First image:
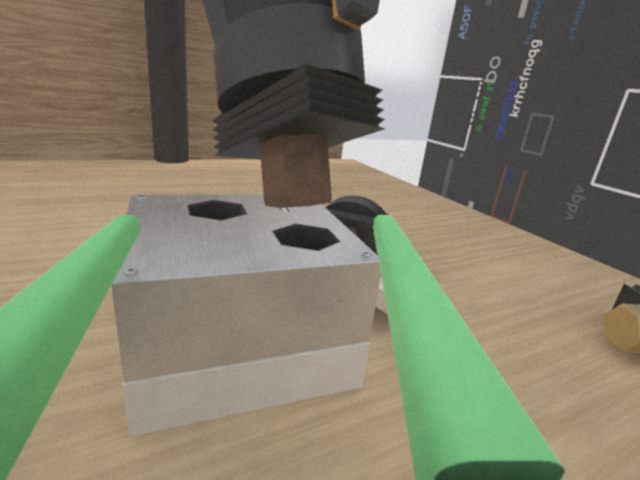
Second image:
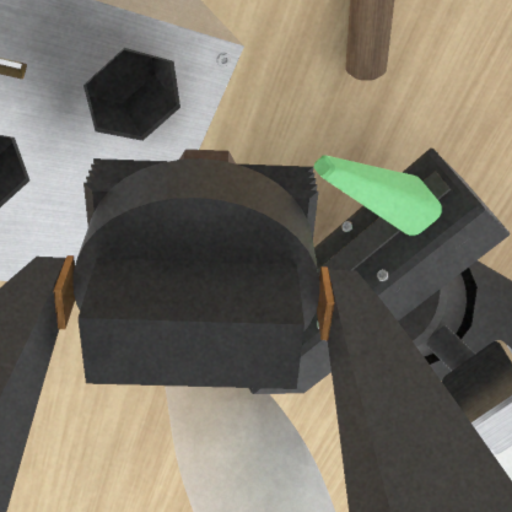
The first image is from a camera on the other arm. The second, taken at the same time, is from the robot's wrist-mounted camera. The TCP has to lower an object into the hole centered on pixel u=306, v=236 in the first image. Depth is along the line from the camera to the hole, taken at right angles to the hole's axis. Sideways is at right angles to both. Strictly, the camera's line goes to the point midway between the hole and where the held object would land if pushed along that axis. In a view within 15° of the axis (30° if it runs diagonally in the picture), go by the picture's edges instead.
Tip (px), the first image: (299, 204)
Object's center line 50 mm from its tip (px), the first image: (288, 69)
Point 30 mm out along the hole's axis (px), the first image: (312, 170)
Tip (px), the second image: (206, 181)
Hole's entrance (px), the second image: (134, 96)
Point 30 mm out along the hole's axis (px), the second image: (166, 149)
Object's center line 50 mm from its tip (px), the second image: (198, 276)
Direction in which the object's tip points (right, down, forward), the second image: [-0.01, -0.56, 0.83]
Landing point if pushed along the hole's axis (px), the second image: (181, 143)
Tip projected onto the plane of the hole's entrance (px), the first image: (294, 259)
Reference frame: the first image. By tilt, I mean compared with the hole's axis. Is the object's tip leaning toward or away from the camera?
It's leaning toward the camera.
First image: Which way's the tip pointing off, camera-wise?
Toward the camera.
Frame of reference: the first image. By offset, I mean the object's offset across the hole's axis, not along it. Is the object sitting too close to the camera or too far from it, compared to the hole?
Too close
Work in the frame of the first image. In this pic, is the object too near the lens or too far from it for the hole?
Too near
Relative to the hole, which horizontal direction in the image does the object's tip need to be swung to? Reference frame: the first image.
Left
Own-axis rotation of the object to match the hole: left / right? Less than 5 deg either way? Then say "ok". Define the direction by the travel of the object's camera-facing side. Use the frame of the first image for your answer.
Left
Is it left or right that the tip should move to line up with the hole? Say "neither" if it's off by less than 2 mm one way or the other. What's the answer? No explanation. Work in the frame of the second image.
Left
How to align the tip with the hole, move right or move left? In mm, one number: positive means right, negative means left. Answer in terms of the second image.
-4.8
